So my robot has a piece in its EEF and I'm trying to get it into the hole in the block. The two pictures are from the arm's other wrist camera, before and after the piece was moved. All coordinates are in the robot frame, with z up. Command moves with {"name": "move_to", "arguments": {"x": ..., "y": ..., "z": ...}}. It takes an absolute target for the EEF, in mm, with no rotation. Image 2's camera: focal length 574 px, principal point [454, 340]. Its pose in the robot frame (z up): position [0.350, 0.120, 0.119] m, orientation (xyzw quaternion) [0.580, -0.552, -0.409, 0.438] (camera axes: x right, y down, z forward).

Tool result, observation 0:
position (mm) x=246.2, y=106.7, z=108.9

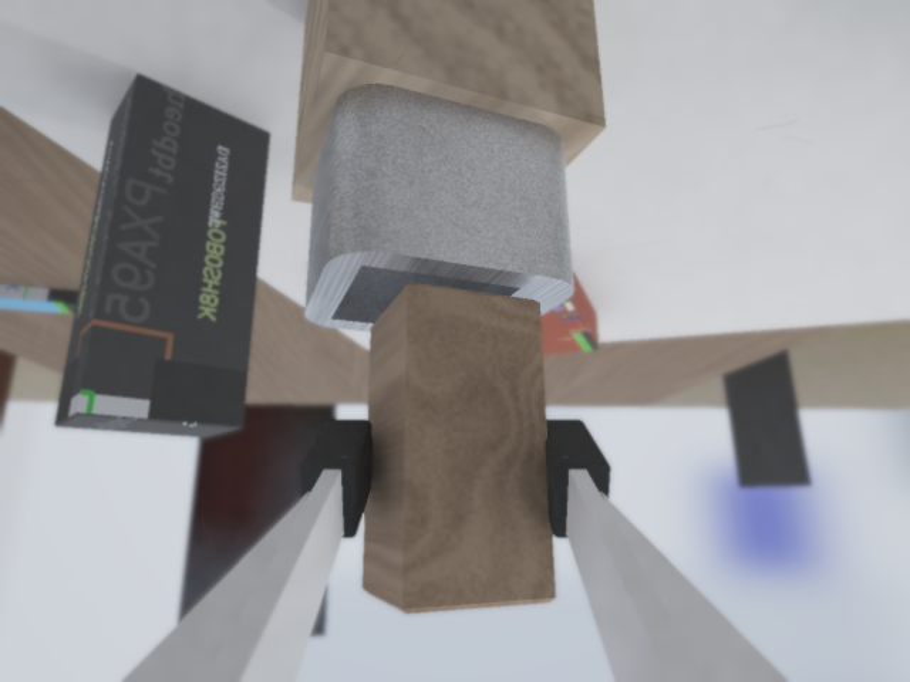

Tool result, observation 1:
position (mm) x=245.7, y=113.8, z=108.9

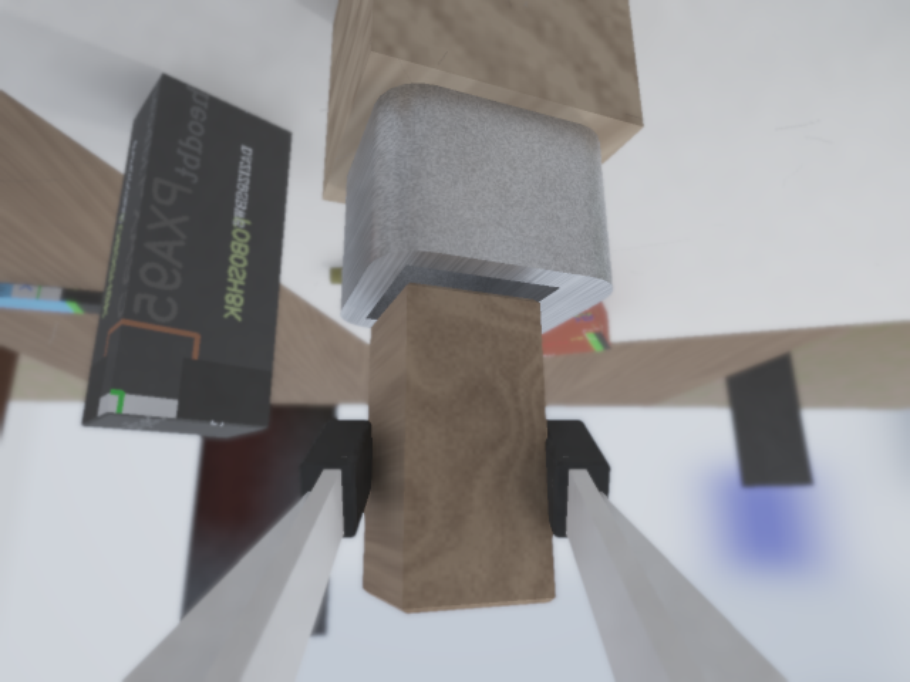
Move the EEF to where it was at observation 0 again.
{"name": "move_to", "arguments": {"x": 246.2, "y": 106.7, "z": 108.9}}

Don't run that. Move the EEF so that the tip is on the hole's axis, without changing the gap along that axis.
{"name": "move_to", "arguments": {"x": 243.3, "y": 112.5, "z": 108.9}}
